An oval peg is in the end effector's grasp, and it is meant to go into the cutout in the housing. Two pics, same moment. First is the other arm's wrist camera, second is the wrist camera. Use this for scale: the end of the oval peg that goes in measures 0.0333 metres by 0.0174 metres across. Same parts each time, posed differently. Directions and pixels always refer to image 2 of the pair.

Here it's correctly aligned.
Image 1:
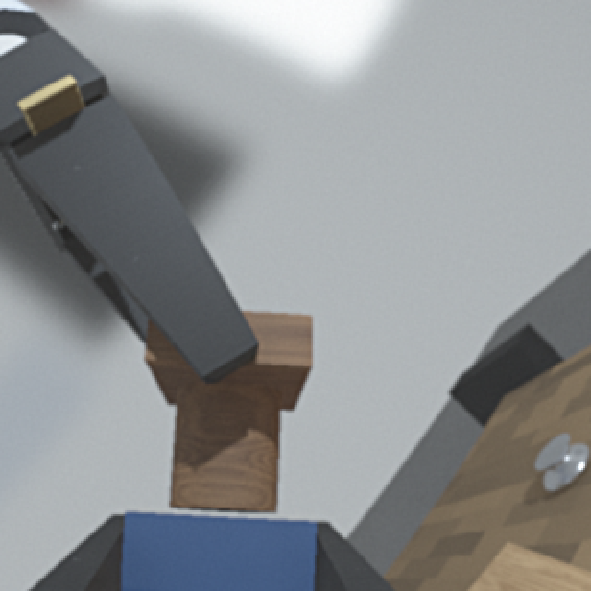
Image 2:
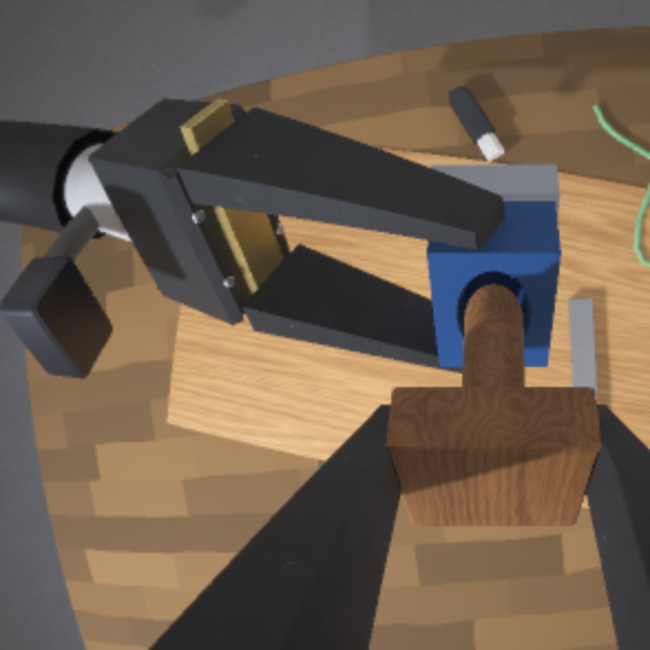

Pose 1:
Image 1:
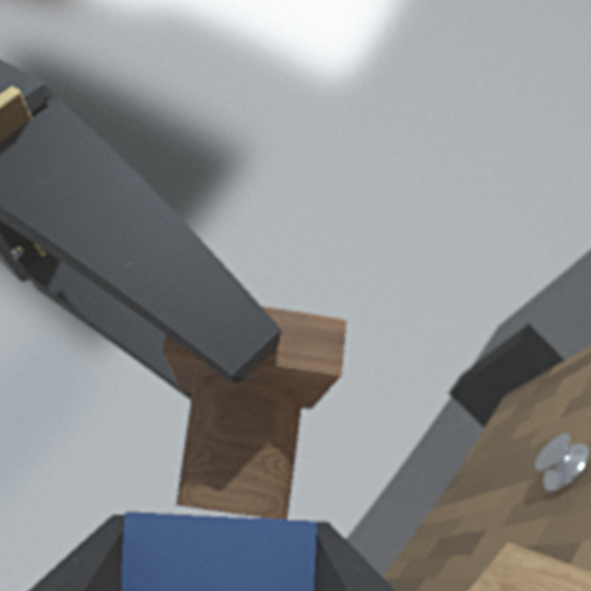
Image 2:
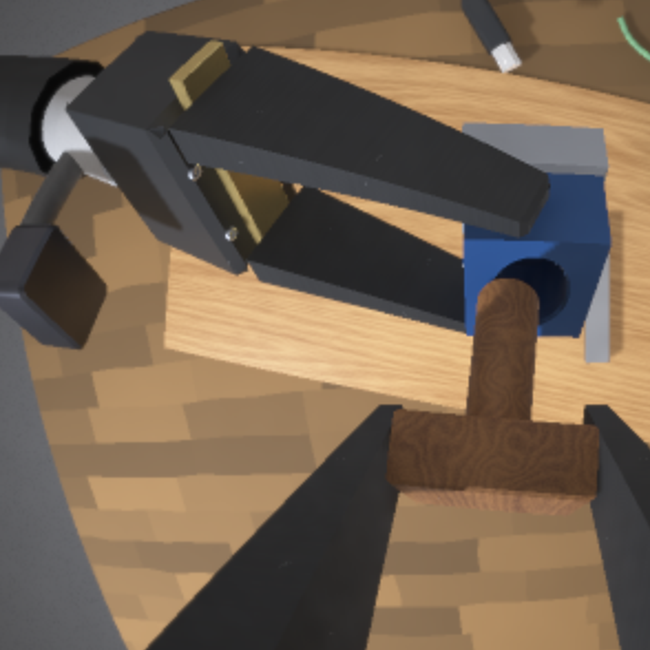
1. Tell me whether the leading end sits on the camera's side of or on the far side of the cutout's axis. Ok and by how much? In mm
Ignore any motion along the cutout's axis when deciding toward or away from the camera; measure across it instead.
Far side, 2.4 mm
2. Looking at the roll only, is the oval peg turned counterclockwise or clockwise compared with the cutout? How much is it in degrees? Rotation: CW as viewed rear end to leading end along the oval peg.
Counterclockwise, 1°
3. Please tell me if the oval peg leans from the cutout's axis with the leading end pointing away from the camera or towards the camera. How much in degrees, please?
Towards, 5°
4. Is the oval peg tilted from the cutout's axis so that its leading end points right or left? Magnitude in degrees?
Right, 5°
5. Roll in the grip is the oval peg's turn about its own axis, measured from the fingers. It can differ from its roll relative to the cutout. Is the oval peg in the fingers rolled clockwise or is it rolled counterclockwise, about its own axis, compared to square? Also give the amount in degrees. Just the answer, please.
0°
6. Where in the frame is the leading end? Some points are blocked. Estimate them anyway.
x=508, y=305

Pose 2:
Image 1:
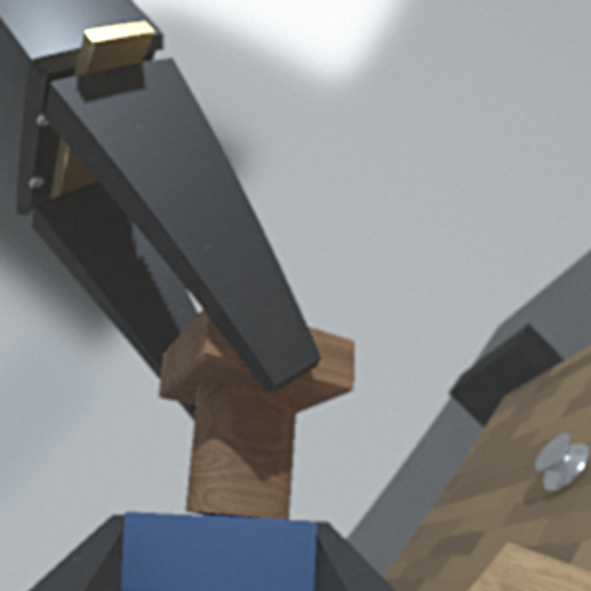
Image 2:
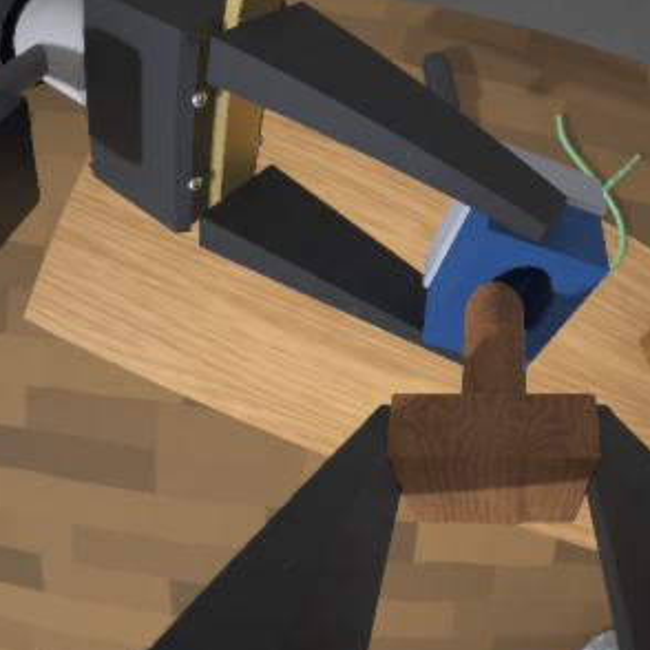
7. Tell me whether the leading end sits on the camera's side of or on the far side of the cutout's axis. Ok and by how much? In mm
Far side, 3.3 mm
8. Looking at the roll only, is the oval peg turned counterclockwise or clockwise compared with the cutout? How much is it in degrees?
Counterclockwise, 24°
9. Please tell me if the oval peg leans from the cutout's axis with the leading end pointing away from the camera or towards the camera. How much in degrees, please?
Towards, 2°
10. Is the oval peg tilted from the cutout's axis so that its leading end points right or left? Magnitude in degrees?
0°
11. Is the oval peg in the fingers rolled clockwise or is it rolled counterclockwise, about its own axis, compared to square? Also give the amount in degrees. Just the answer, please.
0°
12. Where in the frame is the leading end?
x=494, y=318

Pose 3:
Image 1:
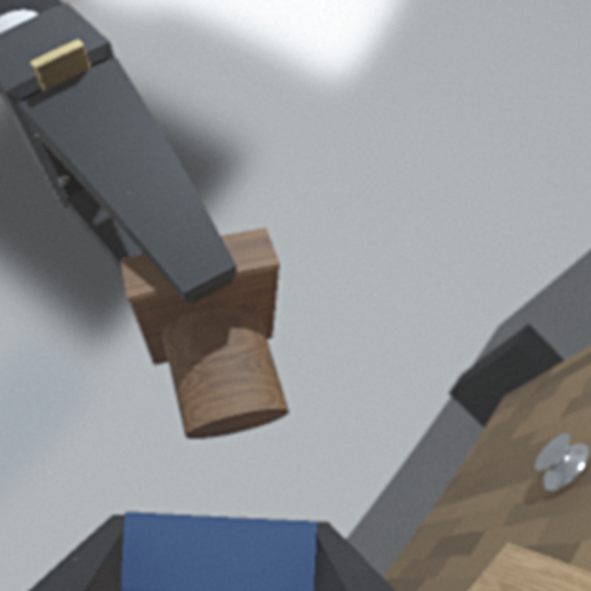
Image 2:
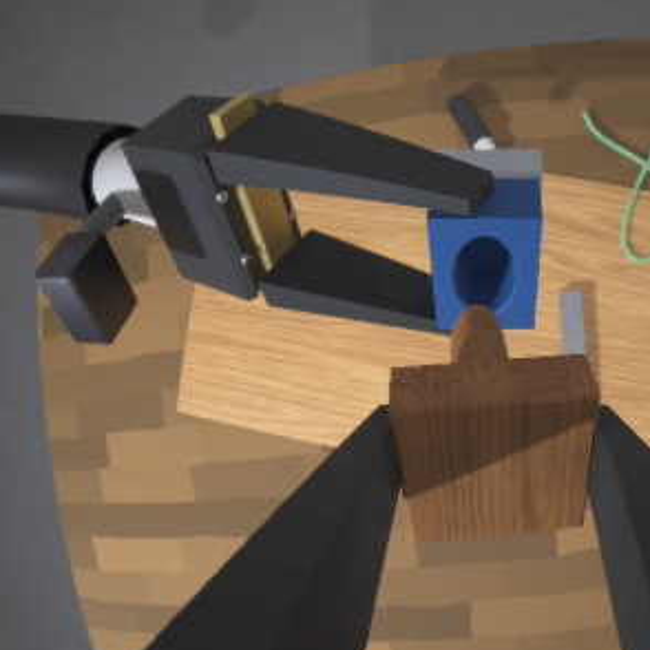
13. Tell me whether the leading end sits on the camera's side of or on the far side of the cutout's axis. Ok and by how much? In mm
Far side, 3.2 mm
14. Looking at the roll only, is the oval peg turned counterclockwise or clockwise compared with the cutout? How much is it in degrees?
0°
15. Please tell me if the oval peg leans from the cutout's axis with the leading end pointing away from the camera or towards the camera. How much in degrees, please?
Away, 17°
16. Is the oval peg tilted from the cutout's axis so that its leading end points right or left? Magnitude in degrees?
Left, 6°
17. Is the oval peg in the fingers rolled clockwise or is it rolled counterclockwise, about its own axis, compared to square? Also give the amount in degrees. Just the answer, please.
Counterclockwise, 1°
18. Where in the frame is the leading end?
x=477, y=350
